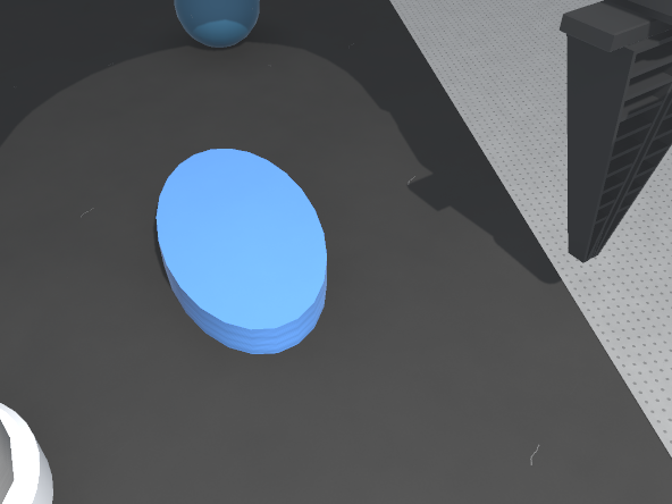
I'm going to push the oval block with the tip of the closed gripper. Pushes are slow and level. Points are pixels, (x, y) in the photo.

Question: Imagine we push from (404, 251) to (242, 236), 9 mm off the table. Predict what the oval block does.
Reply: It slides along with almost no turn.
